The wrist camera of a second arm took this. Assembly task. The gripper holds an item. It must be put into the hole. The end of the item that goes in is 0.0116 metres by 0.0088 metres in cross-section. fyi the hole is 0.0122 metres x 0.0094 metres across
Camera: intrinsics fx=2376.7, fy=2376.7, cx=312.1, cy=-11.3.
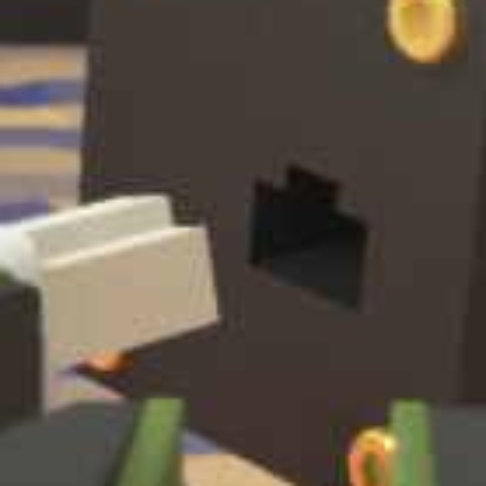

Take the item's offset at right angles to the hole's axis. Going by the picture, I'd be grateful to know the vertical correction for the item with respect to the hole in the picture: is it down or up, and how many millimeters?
Down, 0.8 mm
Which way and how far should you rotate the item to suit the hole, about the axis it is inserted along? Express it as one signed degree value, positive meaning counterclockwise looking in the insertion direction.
-18°
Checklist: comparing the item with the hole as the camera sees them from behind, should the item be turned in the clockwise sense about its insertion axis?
Yes
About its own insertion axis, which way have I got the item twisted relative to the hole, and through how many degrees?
Counterclockwise, through 18 degrees.
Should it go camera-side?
No.
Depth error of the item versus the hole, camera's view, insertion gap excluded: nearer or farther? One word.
nearer
